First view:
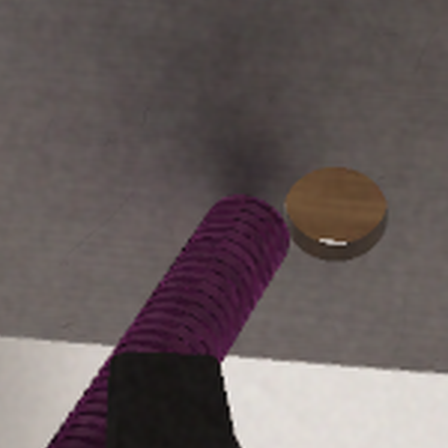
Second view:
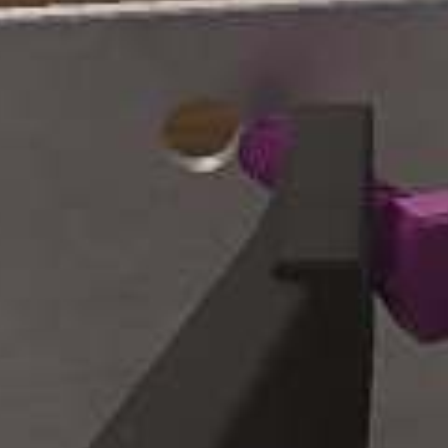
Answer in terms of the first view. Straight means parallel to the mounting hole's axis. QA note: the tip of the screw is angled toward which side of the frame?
Right

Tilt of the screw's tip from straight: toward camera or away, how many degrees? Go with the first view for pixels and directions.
Toward, 8°

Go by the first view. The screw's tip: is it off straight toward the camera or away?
Toward, by 8°.

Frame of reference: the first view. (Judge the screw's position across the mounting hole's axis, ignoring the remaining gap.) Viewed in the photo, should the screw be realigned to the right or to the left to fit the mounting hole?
Right

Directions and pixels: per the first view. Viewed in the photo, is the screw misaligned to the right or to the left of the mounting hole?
Left
